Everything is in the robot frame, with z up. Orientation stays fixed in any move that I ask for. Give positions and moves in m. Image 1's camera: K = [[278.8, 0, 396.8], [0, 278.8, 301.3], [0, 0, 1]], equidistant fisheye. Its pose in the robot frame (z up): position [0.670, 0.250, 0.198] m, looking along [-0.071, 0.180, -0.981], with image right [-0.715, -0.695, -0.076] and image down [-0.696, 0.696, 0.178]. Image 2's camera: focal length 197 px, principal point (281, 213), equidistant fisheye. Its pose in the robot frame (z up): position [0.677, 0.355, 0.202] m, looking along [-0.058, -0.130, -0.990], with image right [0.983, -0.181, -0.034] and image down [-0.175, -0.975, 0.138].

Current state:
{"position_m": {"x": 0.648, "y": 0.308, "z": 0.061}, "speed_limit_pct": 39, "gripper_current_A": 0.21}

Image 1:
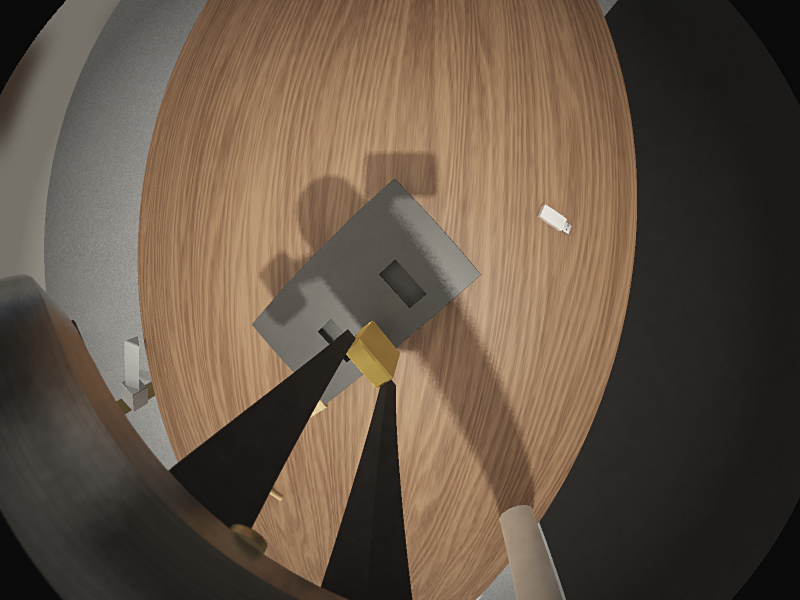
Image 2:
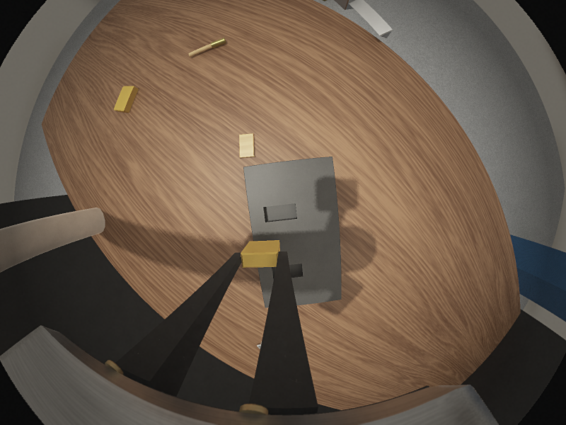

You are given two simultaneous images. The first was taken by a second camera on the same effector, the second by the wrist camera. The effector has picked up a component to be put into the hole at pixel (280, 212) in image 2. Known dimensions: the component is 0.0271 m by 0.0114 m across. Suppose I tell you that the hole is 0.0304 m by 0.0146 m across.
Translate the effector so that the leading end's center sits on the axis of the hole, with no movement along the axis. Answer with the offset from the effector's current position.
{"x": 0.018, "y": 0.026, "z": 0.000}

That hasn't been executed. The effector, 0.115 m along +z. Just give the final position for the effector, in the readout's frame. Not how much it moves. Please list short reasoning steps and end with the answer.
Now at {"x": 0.648, "y": 0.308, "z": 0.061}
Move by {"x": 0.000, "y": 0.000, "z": 0.115}
x: 0.648 + 0.000 = 0.648
y: 0.308 + 0.000 = 0.308
z: 0.061 + 0.115 = 0.176
Answer: {"x": 0.648, "y": 0.308, "z": 0.176}
